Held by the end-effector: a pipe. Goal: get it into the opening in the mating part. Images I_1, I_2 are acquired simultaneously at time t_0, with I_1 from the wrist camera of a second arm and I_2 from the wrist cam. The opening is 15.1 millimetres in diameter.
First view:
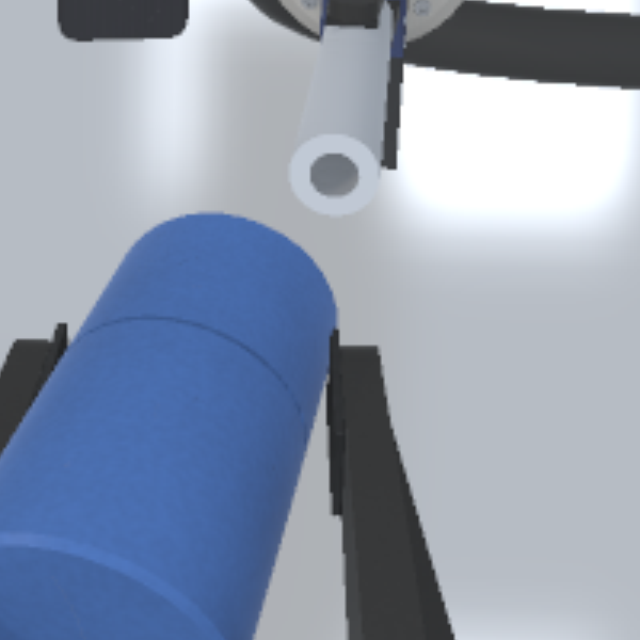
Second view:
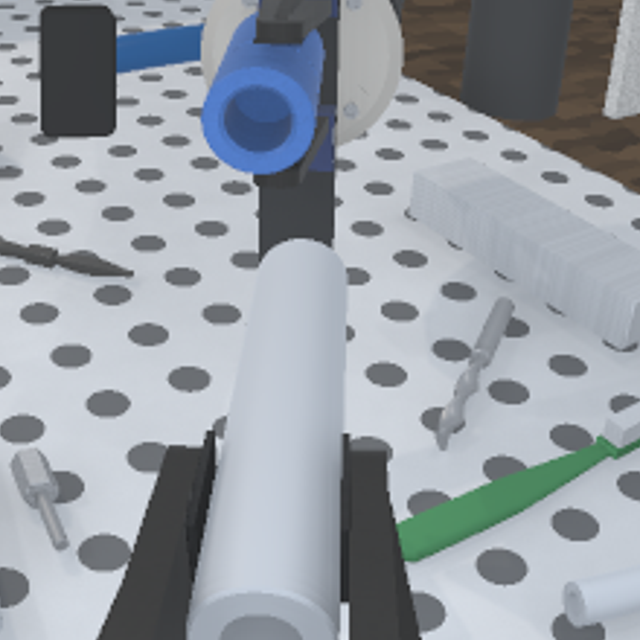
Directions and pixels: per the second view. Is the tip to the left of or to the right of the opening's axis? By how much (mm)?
Right, 14 mm
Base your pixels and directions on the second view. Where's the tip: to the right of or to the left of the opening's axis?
Right
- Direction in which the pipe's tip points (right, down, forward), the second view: [-0.02, -0.31, 0.95]
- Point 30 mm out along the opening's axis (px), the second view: (242, 179)
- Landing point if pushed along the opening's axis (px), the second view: (318, 137)
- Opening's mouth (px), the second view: (257, 122)
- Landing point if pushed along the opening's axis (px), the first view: (254, 409)
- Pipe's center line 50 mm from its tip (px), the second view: (281, 458)
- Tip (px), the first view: (334, 175)
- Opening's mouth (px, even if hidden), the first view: (225, 311)
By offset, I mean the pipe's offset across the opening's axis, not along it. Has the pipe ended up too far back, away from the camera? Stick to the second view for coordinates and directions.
Yes
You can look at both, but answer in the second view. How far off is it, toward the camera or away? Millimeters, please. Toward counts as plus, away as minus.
-1 mm
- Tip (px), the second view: (302, 280)
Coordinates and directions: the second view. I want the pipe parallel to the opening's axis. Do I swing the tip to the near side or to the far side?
Near side
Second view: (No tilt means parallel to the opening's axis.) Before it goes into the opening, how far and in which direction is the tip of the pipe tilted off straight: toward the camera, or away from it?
4° away from the camera
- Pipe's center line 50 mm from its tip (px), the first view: (352, 67)
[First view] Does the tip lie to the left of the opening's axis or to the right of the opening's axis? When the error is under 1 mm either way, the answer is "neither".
Right
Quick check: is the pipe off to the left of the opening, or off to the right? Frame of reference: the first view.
It's off to the right.
